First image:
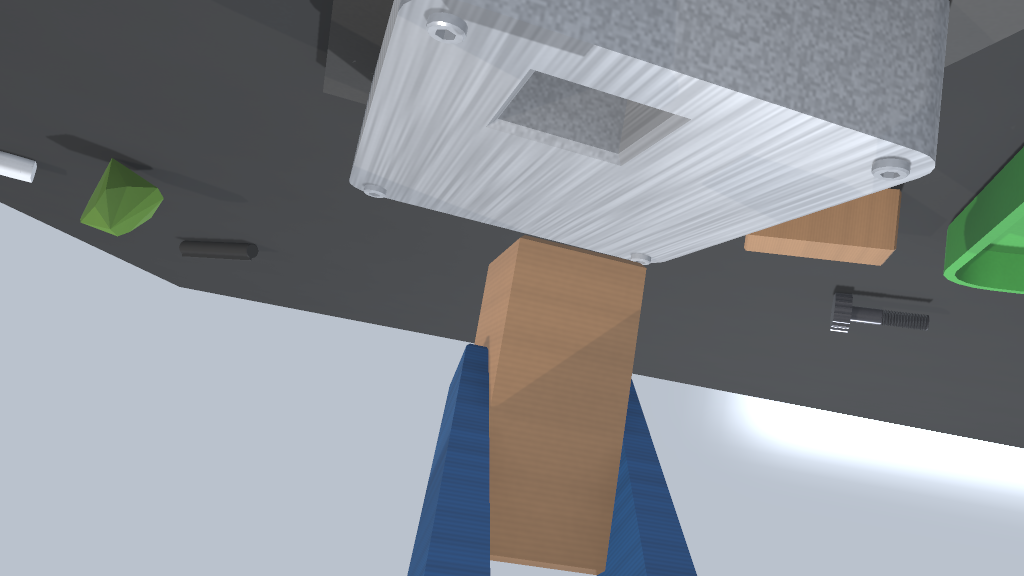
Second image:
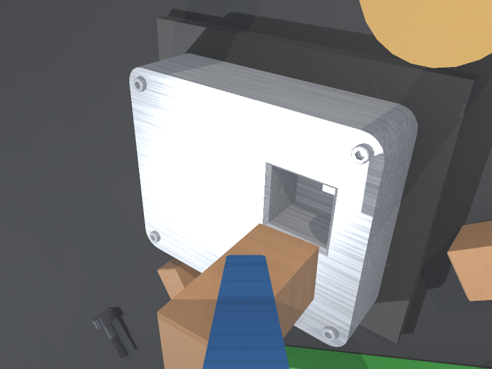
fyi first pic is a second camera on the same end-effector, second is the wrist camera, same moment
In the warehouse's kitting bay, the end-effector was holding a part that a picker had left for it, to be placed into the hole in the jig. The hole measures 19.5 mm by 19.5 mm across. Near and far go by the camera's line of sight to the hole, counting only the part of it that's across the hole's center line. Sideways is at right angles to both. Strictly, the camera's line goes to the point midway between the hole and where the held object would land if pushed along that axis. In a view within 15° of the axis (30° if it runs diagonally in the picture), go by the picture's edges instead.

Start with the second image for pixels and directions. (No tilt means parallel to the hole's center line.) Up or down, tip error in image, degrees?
Up 2°

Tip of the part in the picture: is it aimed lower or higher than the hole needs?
higher

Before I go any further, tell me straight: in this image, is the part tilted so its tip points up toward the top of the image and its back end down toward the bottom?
Yes

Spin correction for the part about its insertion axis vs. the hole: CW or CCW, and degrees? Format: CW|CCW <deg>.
CW 2

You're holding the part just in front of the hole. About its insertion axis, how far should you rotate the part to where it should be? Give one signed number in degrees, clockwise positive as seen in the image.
+2°

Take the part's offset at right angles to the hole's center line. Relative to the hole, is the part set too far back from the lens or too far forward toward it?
Too far forward toward the lens, 8.1 mm.

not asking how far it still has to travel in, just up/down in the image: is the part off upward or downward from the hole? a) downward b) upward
a
